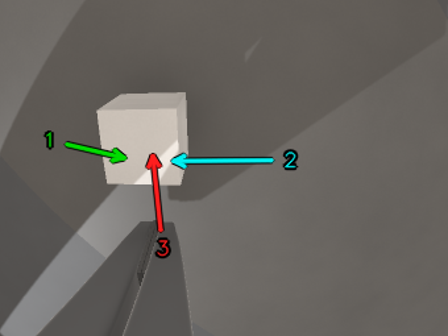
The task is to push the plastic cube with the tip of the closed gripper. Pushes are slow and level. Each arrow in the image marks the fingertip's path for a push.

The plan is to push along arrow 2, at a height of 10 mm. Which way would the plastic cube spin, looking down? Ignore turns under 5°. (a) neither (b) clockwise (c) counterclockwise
b

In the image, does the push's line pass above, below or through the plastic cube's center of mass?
Below it

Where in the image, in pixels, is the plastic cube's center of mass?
(147, 135)

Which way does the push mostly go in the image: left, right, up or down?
left
